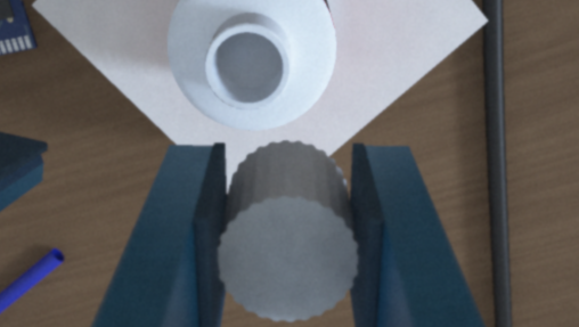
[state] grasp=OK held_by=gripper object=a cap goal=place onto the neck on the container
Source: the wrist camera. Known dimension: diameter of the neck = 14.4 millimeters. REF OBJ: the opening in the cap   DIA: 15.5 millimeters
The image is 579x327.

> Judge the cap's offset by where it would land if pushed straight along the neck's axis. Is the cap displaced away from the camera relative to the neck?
Yes
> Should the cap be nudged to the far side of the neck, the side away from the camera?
No
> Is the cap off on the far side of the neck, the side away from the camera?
Yes
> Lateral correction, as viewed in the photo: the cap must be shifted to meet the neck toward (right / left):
Left
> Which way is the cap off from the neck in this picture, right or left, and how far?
Right, 8.4 mm
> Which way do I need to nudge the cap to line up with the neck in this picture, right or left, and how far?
Left, 8.4 mm
